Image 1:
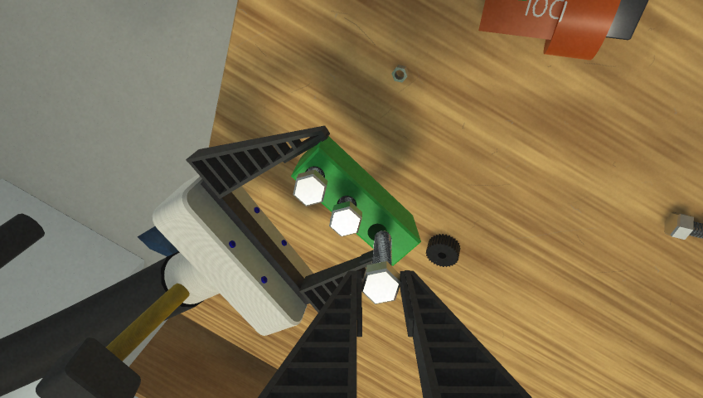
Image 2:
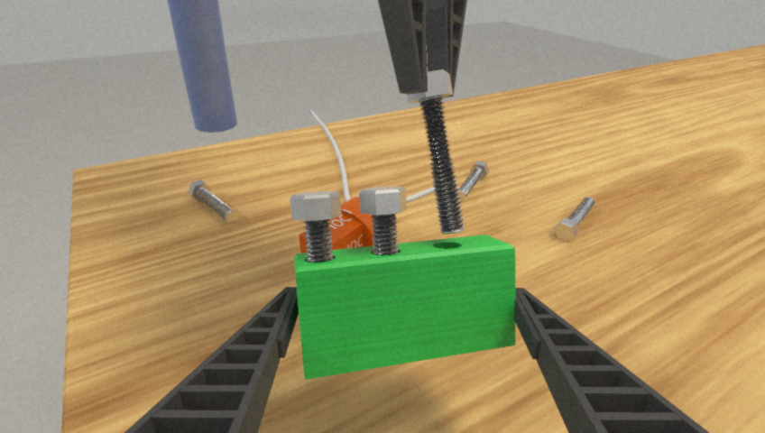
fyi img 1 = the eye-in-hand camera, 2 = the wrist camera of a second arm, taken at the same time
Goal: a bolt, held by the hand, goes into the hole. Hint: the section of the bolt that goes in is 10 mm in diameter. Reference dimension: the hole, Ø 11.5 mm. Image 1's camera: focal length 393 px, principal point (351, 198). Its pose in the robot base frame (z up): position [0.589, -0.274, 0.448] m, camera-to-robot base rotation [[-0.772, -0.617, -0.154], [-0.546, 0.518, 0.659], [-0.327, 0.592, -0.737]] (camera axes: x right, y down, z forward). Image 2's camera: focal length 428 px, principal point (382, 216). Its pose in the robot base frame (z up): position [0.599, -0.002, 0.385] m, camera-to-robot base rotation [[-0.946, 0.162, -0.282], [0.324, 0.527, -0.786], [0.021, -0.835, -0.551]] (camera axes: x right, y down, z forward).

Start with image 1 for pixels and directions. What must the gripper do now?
Tilt the bolt's tail end 3° to the right and 7° away from the viewer, pivoting on its leading end. Move the bolt 2.9 mm to the left and 1.5 mm toward the viewer. Then slide it straight in.
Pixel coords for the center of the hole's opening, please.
(377, 232)
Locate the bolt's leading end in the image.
(382, 238)
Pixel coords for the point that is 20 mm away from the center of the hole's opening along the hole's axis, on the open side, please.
(378, 248)
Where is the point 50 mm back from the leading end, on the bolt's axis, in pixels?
(381, 276)
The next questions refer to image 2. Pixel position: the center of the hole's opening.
(447, 245)
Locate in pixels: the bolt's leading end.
(452, 230)
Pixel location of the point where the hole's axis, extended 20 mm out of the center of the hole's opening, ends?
(445, 194)
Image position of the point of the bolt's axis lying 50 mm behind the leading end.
(431, 103)
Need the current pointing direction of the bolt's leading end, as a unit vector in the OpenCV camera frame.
[0.19, 0.97, 0.15]
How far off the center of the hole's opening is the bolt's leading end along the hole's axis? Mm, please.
5.3 mm
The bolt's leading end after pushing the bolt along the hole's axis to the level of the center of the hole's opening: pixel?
(453, 243)
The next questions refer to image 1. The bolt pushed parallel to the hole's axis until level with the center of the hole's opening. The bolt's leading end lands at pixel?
(382, 234)
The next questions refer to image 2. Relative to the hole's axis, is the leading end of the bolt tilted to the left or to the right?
right
